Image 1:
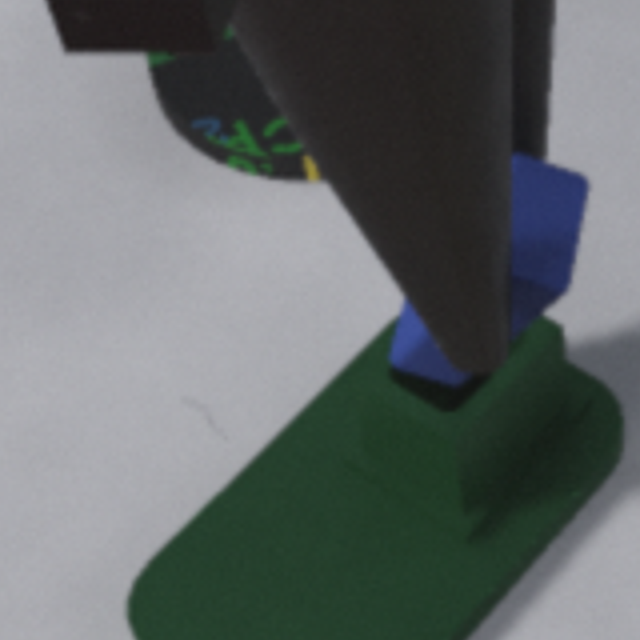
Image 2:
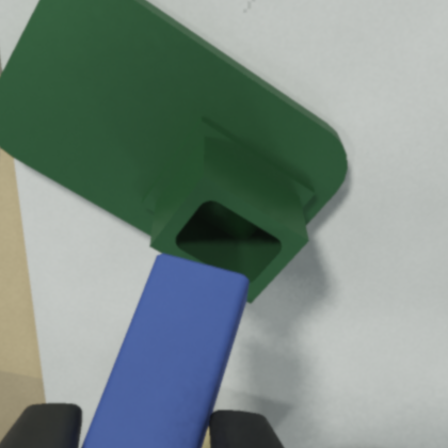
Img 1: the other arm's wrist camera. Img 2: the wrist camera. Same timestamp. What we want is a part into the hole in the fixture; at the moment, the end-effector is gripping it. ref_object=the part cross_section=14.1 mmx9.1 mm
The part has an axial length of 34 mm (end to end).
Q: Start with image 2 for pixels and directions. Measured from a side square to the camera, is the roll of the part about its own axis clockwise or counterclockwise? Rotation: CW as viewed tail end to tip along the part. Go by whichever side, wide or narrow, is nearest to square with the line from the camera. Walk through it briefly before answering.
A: Across its tip, its midline runs from (161, 266) to (245, 288)
Square to the camera, that would run from (161, 262) to (244, 291)
So it's rolled about 9° counterclockwise
Final answer: Counterclockwise

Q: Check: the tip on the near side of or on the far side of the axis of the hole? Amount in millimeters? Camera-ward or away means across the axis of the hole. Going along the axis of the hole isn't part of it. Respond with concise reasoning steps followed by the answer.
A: Image 2: tip at (202, 277), hole at (228, 243)
Image 1: tip at (437, 321), hole at (458, 352)
Let g be the gap along the axis, d the offset away from image 2's camera, and s the offset to the right in image 2
s ≈ -4.0 mm
In image 2 it looks 4.9 mm out along the axis: 0.54 g + 0.84 d + 0.03 s = 4.9
In image 1 it looks 3.9 mm out along the axis: 0.61 g - 0.14 d + 0.78 s = 3.9
Solving: g = 11.2 mm, d = -1.2 mm
Final answer: Near side, 1.2 mm

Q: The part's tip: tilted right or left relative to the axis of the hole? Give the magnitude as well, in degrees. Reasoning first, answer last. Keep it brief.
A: Tip at (202, 277)
20 mm back along its center line: (159, 401)
If it were straight, that would be at (200, 370)
The difference has a component of 44.0 px left
At about 7.68 px/mm, that's 44.0 / 7.68 = 5.7 mm
Its tail end leans asin(5.7 / 20) = 17° that way, so its tip points right
Final answer: Right, 17°

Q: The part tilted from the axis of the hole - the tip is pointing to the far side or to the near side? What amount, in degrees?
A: Near side, 26°

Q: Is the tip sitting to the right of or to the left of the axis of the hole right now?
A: Left

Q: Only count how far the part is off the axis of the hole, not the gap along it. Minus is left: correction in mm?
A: 4.0 mm

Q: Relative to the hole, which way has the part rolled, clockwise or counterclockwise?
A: Counterclockwise

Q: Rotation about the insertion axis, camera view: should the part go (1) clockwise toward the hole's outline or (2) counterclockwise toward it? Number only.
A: 1
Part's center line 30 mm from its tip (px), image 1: (528, 234)
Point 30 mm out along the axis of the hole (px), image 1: (438, 187)
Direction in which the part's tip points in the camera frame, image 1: [-0.40, 0.40, 0.82]
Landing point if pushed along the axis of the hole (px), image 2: (203, 237)
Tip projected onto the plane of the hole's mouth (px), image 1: (445, 379)

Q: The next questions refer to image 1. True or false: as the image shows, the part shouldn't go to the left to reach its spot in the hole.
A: True

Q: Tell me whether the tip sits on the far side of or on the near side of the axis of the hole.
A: Near side

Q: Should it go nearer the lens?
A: No

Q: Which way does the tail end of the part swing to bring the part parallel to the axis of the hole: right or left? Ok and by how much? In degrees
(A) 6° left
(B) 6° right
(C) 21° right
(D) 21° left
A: D

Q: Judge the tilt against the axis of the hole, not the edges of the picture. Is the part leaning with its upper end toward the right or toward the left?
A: Its upper end is leaning toward the right.
